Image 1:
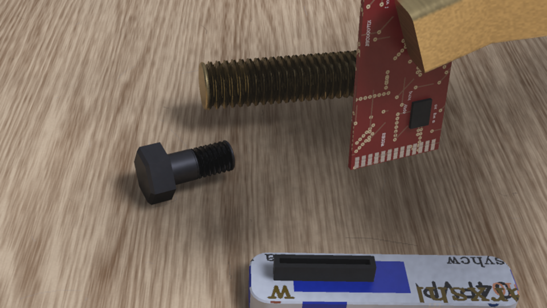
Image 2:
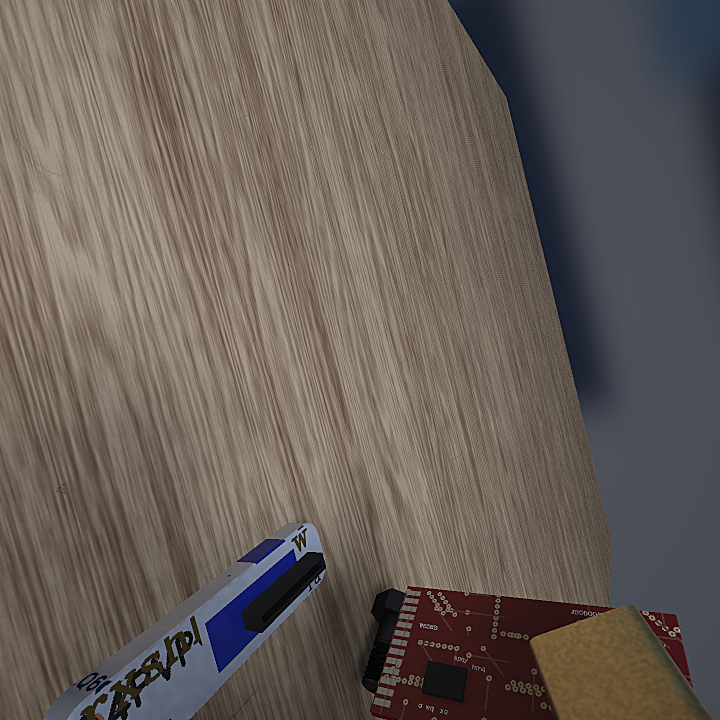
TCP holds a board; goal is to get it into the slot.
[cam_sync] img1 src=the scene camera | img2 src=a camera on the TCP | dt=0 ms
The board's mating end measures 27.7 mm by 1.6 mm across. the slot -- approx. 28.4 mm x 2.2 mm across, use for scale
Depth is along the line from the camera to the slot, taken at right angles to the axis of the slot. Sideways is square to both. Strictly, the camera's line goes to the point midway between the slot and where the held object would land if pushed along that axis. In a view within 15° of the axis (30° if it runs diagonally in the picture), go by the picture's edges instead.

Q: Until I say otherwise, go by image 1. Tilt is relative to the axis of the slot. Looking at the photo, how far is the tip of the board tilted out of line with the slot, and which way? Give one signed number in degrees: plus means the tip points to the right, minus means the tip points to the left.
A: 3.3°
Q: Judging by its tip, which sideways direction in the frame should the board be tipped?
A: Left
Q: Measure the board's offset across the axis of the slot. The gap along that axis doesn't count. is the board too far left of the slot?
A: no
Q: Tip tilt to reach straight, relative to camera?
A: 2.6° away from the camera.
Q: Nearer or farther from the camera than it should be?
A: farther
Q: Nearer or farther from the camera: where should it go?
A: nearer
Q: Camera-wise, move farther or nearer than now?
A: Nearer
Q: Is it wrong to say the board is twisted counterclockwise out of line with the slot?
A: No
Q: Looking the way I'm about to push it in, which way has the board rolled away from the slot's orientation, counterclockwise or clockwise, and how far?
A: Counterclockwise, 20.0°.
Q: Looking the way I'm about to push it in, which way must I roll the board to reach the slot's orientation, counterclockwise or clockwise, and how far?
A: Clockwise, 20.0°.
